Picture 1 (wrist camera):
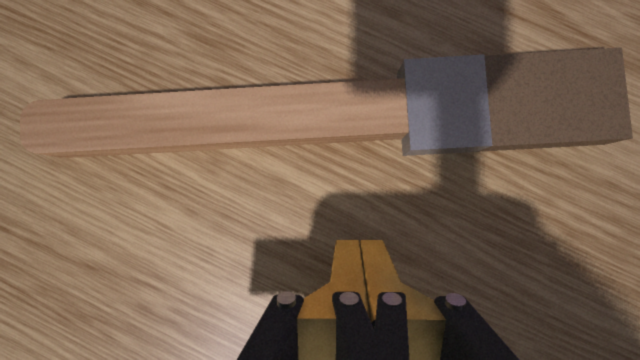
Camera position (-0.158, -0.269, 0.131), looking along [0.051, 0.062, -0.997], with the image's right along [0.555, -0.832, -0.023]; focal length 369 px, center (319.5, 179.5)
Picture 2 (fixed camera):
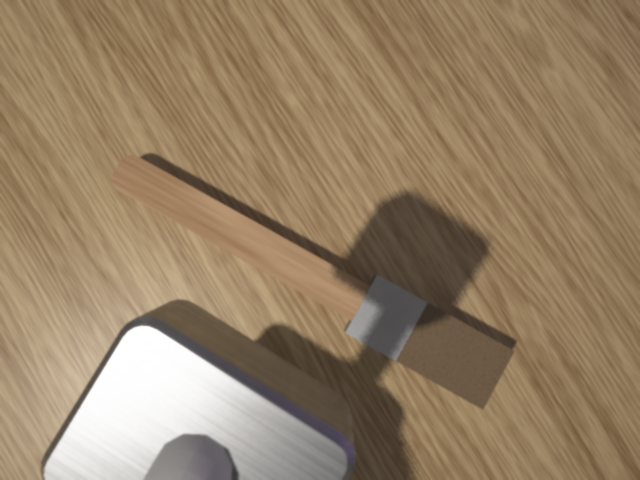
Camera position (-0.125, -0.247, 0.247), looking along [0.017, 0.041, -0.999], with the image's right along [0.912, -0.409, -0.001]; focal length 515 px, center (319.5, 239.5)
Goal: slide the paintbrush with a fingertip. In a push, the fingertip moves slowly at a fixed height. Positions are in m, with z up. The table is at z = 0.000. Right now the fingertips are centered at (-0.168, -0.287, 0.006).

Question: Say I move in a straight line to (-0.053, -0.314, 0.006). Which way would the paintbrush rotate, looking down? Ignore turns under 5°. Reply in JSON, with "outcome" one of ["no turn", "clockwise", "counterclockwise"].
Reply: {"outcome": "counterclockwise"}

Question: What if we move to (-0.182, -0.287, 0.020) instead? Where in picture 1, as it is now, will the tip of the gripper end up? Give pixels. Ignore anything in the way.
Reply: (336, 311)

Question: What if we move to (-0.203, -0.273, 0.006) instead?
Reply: (263, 330)
